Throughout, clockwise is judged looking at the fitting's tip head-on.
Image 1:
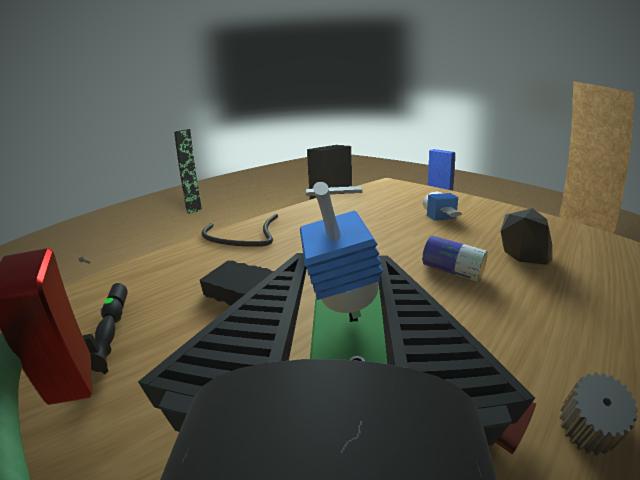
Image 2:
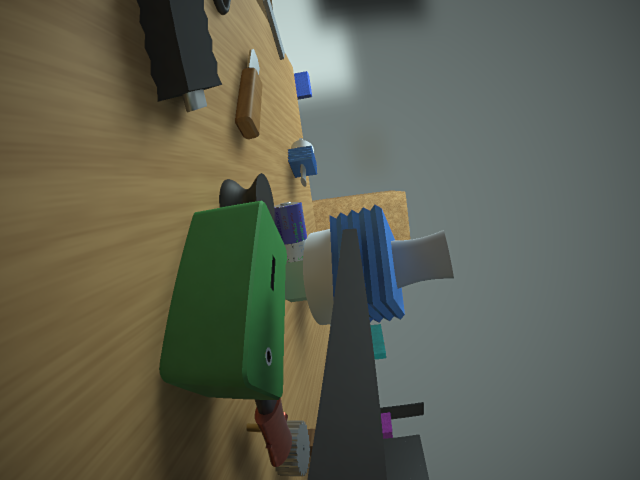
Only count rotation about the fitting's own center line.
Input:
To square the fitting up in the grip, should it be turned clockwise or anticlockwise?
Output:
anticlockwise
